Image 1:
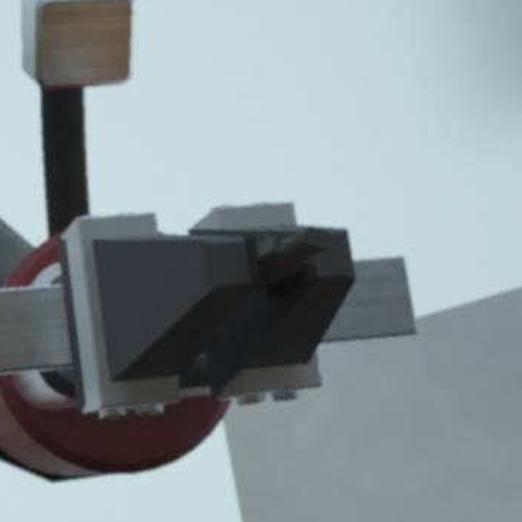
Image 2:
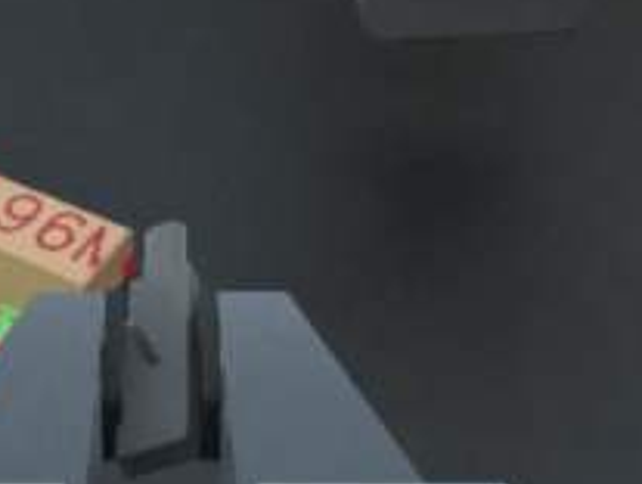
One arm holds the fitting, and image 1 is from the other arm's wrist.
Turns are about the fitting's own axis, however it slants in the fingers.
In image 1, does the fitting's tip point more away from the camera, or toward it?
Toward
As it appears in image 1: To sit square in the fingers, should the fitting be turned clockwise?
No
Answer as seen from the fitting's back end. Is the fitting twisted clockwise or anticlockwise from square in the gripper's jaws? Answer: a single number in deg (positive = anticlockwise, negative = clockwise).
24
